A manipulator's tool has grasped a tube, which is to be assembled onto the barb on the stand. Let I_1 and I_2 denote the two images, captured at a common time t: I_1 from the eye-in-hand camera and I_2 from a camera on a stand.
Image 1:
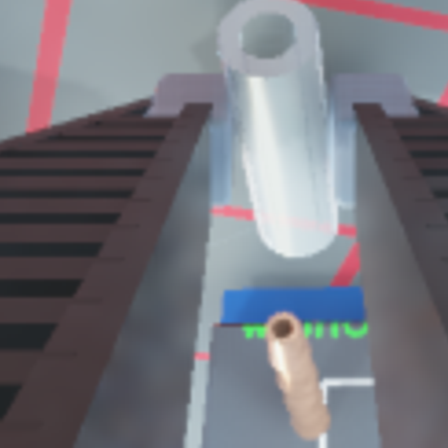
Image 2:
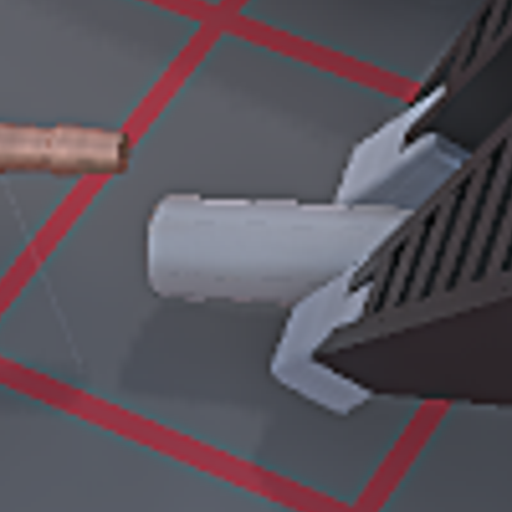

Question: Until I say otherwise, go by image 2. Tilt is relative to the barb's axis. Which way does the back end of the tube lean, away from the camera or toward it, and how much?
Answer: Toward the camera, 5 degrees.
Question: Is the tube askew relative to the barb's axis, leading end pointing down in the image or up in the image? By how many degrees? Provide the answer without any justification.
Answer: Up, 1°
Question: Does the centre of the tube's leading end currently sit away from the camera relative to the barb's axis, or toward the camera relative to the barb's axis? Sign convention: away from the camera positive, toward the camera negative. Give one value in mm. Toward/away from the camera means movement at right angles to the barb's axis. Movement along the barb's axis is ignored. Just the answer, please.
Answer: 9
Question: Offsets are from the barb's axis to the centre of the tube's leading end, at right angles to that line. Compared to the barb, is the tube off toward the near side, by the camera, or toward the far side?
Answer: Toward the far side, 9 mm.
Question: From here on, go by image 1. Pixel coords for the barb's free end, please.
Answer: [282, 328]
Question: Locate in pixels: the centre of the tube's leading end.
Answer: [298, 221]
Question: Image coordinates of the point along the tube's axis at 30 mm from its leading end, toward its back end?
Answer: [273, 70]
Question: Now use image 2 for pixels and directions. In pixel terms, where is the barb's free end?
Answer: [124, 152]
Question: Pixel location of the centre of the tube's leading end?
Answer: [163, 246]
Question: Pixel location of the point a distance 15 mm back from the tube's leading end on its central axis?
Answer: [325, 255]
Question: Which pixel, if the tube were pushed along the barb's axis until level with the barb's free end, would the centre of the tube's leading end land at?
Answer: [147, 245]
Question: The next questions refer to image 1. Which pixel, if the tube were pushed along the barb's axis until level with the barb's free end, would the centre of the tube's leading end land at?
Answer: [300, 227]
